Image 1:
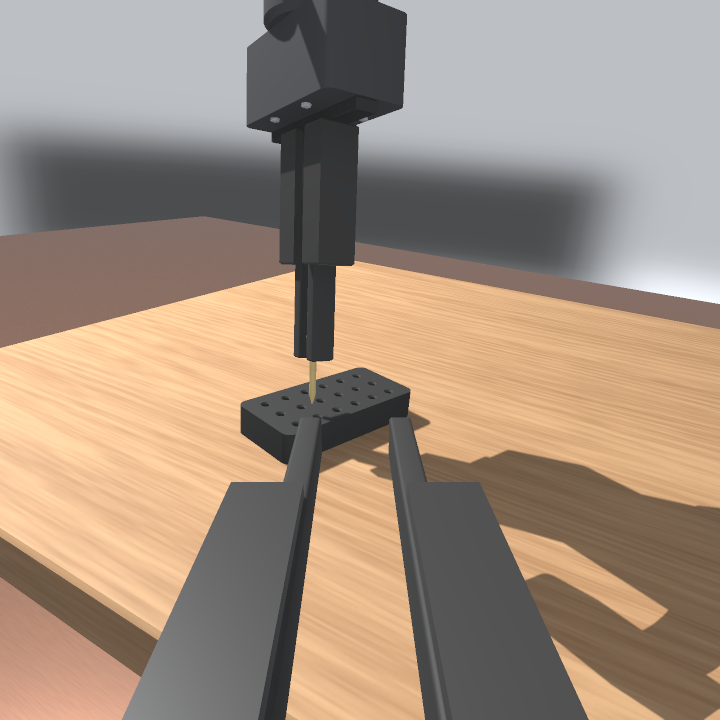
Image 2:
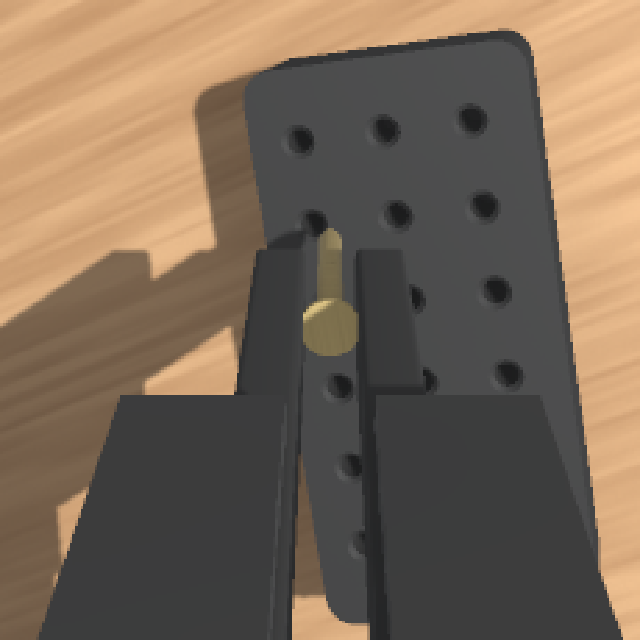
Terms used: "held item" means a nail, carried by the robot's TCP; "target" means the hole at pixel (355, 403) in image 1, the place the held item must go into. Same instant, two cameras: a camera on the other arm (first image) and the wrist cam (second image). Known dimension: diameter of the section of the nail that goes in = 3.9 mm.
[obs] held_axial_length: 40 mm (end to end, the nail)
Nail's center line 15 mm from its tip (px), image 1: [312, 378]
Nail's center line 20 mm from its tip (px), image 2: [330, 274]
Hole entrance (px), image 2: [338, 388]
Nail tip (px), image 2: [330, 229]
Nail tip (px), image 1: [312, 404]
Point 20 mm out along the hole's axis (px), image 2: [313, 434]
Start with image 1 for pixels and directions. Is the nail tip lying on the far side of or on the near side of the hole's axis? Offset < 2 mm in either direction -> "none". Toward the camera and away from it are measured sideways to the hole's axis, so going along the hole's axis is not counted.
Near side
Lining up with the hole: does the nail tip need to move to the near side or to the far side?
Far side
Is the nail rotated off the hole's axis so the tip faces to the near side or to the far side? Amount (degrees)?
13° to the near side
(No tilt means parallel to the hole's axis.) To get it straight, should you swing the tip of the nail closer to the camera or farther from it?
farther
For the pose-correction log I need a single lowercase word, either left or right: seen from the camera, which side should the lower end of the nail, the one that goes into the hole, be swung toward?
left
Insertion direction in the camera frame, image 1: [-0.07, 0.93, 0.36]
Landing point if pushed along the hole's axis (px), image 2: [337, 220]
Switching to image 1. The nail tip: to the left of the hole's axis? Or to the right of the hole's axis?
Left
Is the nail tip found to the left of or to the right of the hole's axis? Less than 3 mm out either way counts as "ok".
Left
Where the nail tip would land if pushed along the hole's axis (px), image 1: [311, 413]
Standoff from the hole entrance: 6.2 mm
